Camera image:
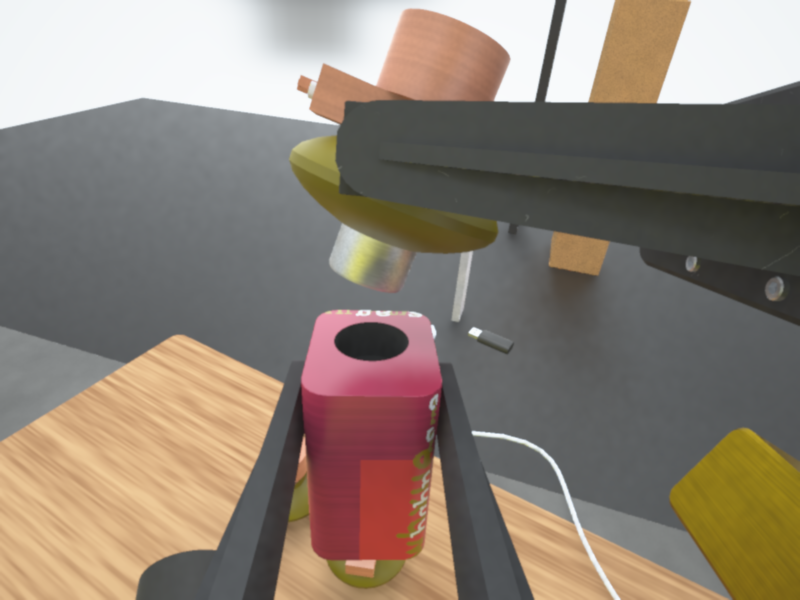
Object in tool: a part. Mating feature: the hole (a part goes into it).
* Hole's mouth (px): (371, 340)
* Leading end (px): (365, 276)
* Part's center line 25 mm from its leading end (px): (400, 185)
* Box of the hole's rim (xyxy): [334, 321, 408, 361]
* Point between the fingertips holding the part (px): (366, 157)
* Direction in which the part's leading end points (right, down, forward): [-0.36, 0.89, 0.26]
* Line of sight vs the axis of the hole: 58°
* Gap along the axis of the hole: 19.2 mm
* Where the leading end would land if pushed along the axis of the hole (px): (364, 339)
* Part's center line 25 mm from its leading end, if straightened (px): (366, 180)

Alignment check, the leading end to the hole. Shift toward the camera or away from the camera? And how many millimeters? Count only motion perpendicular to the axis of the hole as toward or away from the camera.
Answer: 0.3 mm toward

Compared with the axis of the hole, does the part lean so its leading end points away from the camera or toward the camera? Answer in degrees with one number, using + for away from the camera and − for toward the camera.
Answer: -9

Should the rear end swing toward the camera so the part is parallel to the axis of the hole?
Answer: Yes

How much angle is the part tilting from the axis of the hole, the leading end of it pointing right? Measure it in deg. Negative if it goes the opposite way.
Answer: -19
